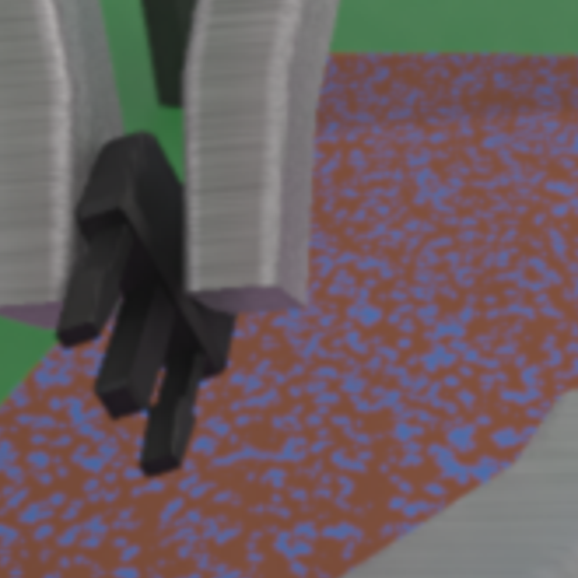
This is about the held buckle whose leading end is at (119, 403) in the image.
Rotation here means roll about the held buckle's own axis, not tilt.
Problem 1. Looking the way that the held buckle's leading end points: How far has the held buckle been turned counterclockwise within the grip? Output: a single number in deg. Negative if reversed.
-16

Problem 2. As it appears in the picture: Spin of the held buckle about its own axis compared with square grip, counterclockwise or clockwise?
Counterclockwise
